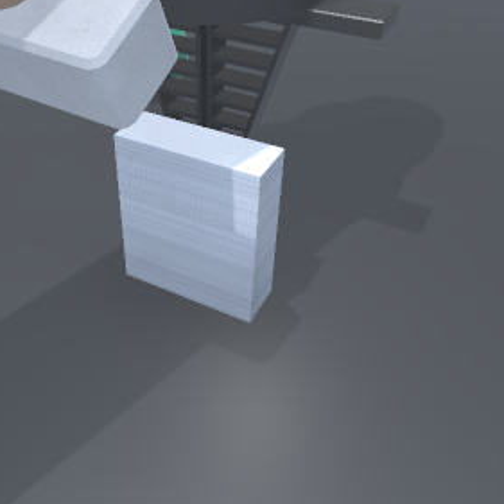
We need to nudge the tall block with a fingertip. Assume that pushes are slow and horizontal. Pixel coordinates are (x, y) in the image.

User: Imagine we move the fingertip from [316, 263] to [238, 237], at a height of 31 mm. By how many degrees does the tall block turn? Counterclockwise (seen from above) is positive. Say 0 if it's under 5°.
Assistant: 0
